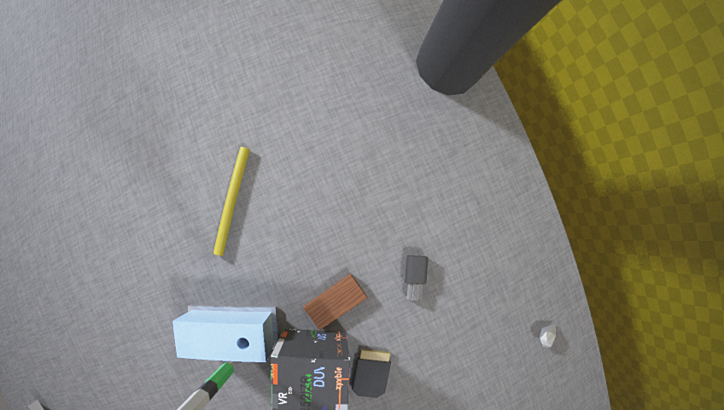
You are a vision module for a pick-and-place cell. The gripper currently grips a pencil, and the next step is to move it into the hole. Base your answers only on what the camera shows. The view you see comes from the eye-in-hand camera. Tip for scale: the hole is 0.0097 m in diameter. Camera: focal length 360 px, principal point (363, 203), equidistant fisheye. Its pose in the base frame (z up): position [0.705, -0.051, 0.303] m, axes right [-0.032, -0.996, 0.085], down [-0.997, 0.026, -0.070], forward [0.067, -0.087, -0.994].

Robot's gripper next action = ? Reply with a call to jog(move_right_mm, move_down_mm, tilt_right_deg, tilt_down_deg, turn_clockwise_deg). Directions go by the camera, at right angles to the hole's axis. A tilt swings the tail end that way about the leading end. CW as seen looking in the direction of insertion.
jog(-3.6, 0.6, -1, 5, 0)
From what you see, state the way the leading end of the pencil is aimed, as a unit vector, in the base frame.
[-0.08, 0.01, -1.00]
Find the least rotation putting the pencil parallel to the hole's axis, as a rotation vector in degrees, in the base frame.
[-1, -5, 0]
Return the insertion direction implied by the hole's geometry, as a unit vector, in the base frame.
[0.00, 0.00, -1.00]
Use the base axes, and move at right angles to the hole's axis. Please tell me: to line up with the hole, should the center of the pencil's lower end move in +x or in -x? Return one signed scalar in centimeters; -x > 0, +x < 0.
0.05
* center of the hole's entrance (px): (243, 343)
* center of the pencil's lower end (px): (233, 362)
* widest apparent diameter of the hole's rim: 13 px
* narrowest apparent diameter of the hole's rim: 11 px
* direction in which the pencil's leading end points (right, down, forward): [-0.09, 0.15, 0.98]
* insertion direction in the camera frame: [-0.08, 0.07, 0.99]
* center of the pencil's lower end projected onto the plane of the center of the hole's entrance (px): (247, 343)
